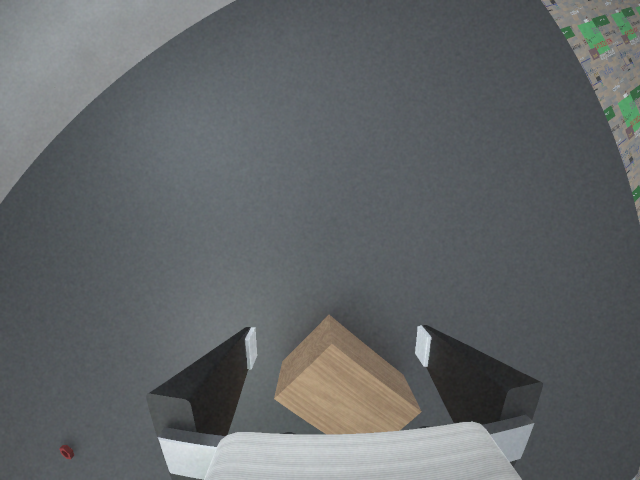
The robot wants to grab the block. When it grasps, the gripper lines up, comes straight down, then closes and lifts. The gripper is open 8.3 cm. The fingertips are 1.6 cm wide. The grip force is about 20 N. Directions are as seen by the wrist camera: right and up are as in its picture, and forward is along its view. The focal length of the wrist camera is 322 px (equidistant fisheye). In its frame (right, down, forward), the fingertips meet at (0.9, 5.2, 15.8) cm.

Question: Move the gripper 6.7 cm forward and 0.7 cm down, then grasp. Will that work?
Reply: No
